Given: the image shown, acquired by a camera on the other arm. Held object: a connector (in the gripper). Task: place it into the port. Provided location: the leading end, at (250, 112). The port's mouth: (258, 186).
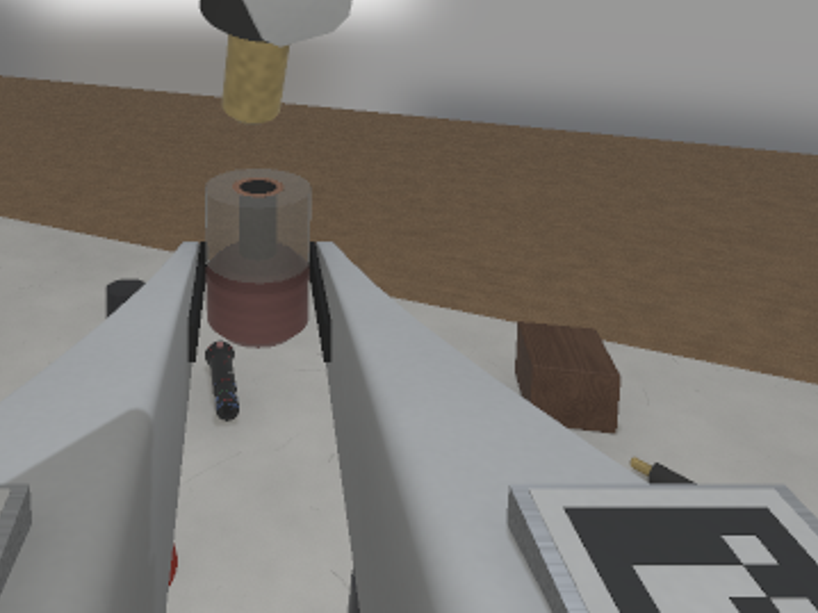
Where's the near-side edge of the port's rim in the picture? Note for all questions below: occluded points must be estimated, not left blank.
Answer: (258, 194)
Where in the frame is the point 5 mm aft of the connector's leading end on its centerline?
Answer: (255, 67)
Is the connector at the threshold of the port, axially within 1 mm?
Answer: No
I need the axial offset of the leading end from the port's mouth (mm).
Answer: 24.3
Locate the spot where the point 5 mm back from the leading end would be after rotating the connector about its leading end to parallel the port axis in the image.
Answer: (250, 59)
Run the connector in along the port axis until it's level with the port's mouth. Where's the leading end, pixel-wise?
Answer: (250, 344)
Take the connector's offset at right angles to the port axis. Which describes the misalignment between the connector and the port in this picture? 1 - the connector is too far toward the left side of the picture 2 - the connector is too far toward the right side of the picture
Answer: 1
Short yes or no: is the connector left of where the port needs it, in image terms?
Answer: Yes
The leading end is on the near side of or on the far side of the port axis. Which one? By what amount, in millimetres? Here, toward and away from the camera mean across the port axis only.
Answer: 42.8 mm to the near side
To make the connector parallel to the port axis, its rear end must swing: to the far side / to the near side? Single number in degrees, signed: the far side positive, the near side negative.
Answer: 21
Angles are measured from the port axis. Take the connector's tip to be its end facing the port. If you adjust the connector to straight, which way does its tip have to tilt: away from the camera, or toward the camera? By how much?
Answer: Toward the camera, 21 degrees
